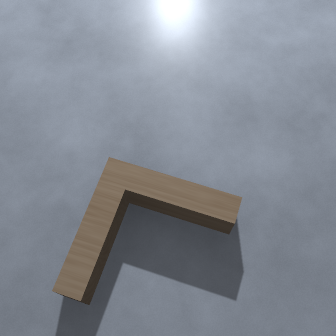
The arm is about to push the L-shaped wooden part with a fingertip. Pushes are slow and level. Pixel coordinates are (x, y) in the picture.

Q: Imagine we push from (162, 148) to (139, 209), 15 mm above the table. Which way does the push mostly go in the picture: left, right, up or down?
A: down

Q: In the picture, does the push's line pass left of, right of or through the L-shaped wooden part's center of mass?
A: Through it

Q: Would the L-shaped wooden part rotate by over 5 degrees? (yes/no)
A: no
